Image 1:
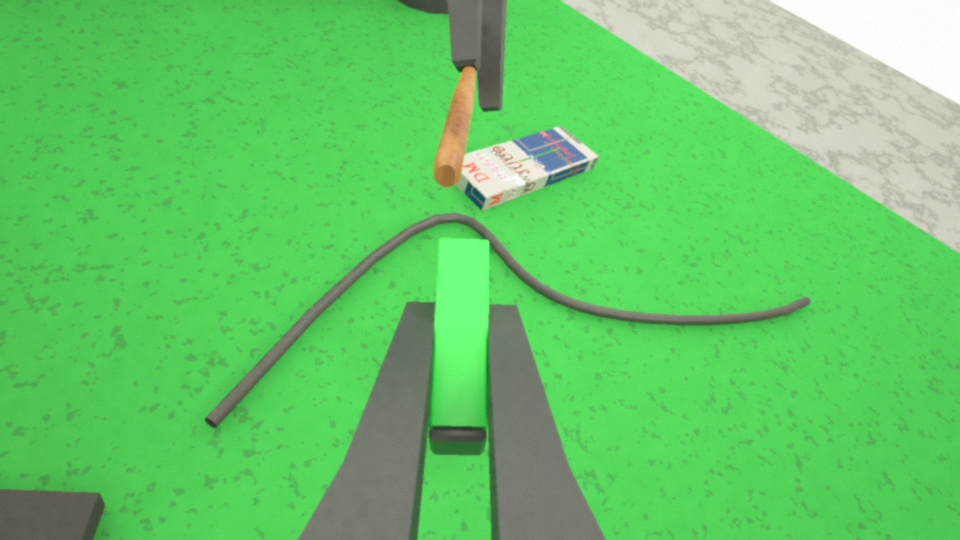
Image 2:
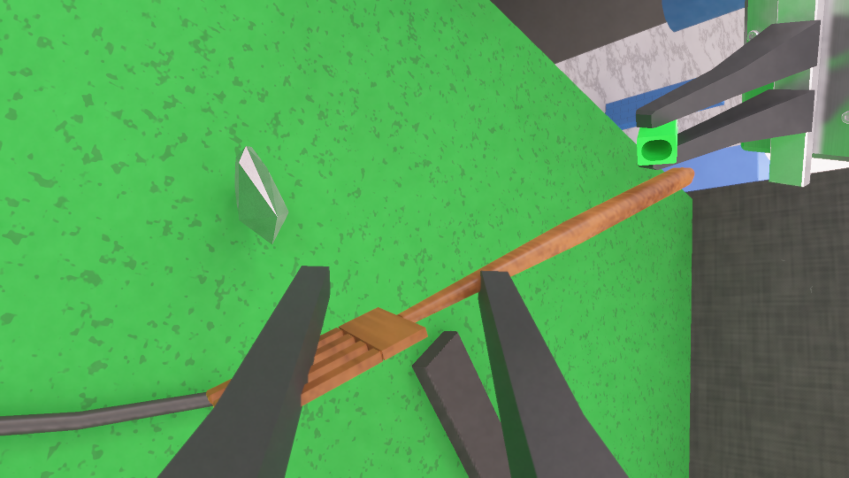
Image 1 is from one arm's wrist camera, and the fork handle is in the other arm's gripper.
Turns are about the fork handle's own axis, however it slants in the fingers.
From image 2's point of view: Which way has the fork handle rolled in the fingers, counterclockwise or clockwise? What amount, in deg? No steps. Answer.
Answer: counterclockwise, 27 degrees
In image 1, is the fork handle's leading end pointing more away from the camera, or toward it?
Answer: toward
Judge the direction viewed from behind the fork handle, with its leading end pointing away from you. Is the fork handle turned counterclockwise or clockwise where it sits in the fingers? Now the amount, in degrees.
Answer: counterclockwise, 27 degrees
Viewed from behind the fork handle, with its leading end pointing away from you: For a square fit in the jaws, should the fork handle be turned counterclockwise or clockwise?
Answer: clockwise
